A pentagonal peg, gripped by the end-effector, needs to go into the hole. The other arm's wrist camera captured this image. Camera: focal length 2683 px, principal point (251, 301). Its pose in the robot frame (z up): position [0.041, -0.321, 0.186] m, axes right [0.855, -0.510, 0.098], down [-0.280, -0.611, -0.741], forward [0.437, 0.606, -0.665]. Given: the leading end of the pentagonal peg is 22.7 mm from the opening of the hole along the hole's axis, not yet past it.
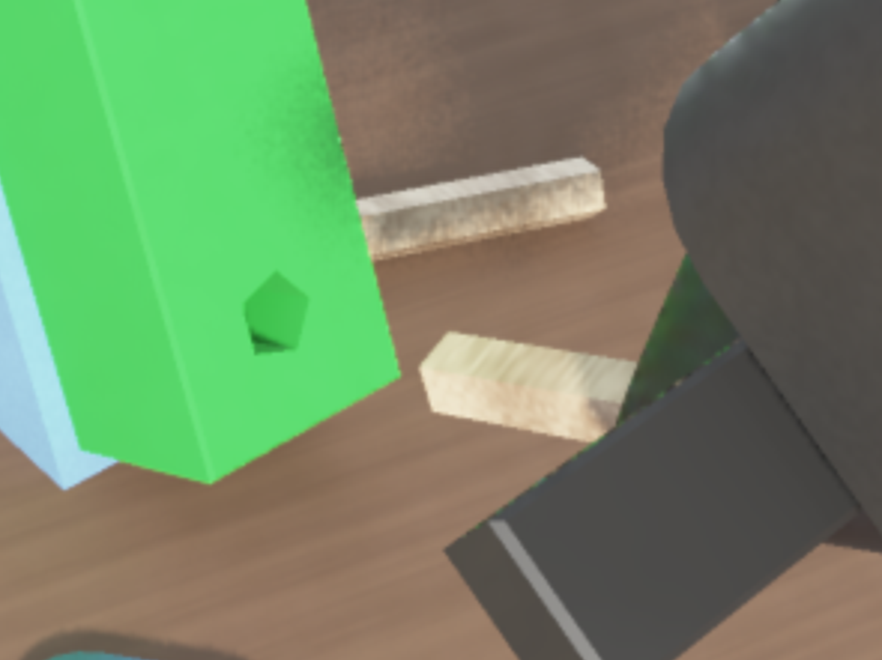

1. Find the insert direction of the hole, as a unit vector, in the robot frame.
[-0.16, 0.85, -0.50]

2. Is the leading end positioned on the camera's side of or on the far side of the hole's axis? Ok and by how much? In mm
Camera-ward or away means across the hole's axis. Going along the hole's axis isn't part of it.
Far side, 1.1 mm

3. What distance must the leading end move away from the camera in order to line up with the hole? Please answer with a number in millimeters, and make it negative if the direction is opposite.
-1.1

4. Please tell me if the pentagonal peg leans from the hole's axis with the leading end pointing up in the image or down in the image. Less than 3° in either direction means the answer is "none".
none

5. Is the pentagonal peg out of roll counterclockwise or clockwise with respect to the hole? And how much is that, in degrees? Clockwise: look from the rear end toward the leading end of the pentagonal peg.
Counterclockwise, 4°

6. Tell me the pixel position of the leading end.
(449, 373)

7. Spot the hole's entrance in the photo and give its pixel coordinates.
(276, 315)

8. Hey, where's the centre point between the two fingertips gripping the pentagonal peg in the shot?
(716, 419)

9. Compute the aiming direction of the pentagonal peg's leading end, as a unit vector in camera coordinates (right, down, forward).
[-0.62, -0.10, 0.78]

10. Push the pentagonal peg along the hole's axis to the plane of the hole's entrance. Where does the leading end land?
(281, 343)
